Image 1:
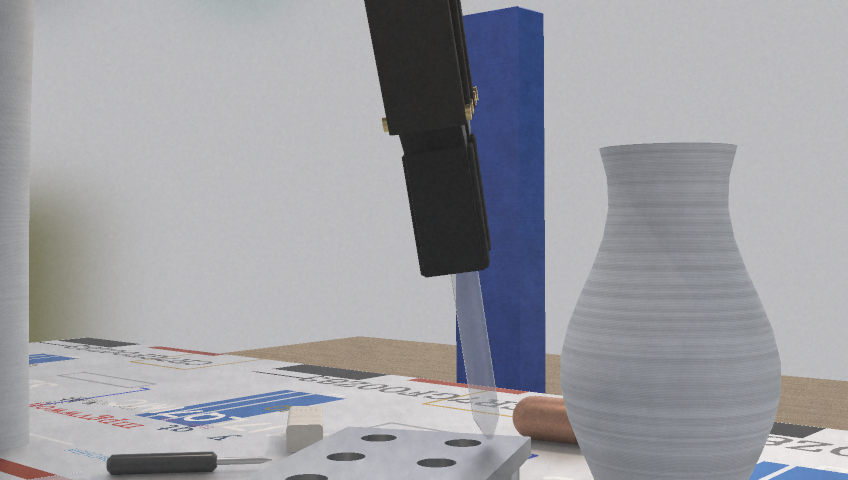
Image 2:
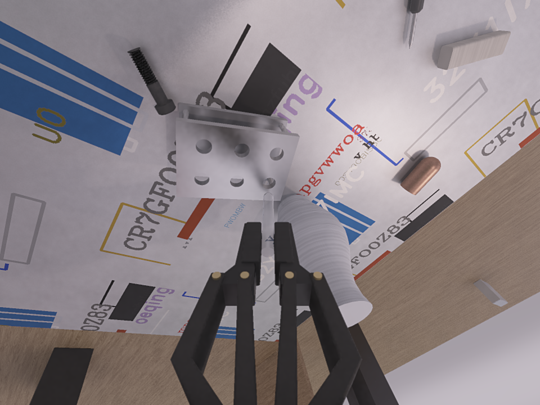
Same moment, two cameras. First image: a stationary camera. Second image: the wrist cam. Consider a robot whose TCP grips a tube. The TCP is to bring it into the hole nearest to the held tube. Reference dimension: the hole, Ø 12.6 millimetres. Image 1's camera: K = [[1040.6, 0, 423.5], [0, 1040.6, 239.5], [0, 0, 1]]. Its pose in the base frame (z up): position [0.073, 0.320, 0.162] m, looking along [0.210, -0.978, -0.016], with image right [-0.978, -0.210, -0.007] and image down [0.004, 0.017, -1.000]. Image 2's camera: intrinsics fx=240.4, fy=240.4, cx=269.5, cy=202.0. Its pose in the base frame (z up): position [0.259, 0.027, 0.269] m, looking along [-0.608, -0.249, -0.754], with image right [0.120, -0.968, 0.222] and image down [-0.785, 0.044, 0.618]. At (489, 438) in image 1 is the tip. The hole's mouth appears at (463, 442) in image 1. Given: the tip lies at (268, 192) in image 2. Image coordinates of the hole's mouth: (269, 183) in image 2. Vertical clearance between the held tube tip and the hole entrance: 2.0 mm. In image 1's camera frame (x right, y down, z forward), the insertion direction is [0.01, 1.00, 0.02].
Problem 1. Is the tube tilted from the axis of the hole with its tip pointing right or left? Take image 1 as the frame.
Right
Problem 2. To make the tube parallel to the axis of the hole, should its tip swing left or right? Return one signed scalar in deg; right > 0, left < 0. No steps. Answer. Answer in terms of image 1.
-8
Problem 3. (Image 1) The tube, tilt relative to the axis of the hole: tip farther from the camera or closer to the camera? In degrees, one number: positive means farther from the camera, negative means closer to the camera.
13
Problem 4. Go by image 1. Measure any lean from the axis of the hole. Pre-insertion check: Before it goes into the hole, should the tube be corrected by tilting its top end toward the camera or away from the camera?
Its top end should be tilted 13° away from the camera.
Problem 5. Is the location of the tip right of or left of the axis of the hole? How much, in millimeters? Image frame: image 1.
Right, 9 mm
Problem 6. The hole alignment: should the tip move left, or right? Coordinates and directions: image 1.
Left
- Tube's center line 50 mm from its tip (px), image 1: (468, 298)
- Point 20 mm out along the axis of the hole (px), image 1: (462, 384)
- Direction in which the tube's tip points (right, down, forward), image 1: [0.16, 0.96, 0.22]
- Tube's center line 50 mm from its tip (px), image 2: (268, 224)
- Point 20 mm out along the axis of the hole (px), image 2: (274, 196)
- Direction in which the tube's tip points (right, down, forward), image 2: [0.00, -0.53, 0.85]
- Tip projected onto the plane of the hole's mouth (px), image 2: (267, 191)
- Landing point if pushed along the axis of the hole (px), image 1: (489, 444)
